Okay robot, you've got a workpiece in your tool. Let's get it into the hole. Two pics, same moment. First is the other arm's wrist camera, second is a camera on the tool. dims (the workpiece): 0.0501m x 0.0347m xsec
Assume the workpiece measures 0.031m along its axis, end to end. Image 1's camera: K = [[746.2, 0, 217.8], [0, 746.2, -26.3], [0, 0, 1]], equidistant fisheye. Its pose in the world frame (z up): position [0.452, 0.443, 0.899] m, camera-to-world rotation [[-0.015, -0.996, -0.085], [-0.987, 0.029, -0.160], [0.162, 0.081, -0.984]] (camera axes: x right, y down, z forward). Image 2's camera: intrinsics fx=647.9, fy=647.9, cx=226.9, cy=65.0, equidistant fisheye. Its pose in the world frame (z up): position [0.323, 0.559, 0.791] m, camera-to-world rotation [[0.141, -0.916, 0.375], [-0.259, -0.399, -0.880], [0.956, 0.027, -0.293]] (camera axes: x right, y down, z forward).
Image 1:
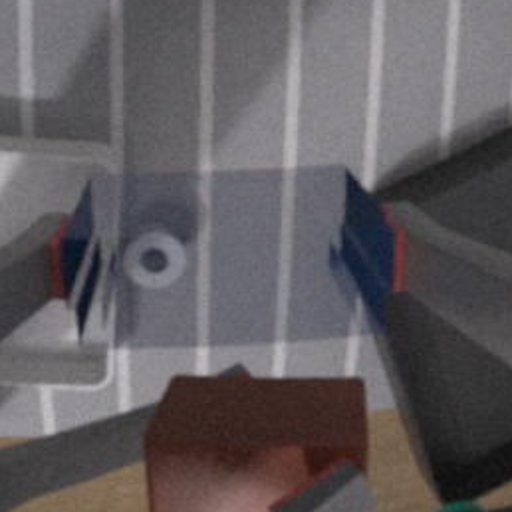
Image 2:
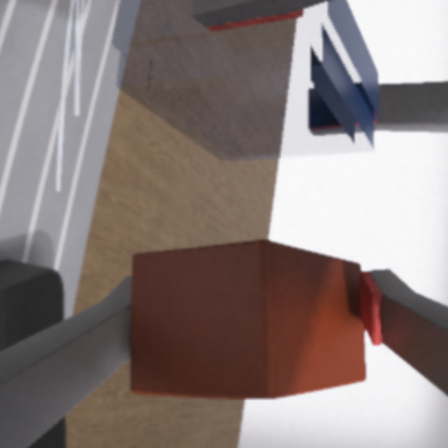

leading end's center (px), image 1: [260, 406]
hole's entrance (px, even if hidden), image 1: [226, 300]
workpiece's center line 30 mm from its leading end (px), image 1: [262, 503]
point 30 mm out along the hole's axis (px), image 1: [230, 411]
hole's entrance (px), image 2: [261, 123]
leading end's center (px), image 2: [255, 260]
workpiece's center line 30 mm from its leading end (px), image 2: [258, 387]
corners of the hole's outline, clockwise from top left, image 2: [142, 91], [306, 75], [357, 148], [230, 157]
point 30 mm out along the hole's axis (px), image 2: [256, 251]
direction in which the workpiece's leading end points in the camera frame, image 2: [-0.01, -0.91, 0.42]
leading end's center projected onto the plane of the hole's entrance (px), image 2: [260, 134]
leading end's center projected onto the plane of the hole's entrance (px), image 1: [259, 293]
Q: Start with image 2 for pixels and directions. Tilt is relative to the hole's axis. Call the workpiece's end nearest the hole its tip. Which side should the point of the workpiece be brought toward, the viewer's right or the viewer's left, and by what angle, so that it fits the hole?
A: The viewer's right, 4°
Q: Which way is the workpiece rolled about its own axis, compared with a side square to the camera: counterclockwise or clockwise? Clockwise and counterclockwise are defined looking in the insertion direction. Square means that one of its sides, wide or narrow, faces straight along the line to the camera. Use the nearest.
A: counterclockwise
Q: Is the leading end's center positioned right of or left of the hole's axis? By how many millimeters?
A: left, 0.1 mm
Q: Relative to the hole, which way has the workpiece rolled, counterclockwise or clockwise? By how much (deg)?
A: counterclockwise, 11°
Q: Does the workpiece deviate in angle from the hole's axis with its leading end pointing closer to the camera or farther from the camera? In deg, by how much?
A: farther, 1°
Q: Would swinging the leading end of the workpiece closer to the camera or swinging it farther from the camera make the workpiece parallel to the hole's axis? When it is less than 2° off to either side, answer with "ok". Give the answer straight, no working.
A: ok
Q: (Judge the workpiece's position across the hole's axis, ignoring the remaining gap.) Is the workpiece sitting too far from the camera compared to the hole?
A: Yes
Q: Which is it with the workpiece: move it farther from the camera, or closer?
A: Move it closer to the camera, 7.9 mm.
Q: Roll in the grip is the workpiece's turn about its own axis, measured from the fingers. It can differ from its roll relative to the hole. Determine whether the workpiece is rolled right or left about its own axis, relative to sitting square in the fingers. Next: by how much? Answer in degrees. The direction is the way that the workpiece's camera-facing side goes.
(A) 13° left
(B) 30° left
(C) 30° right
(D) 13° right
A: B
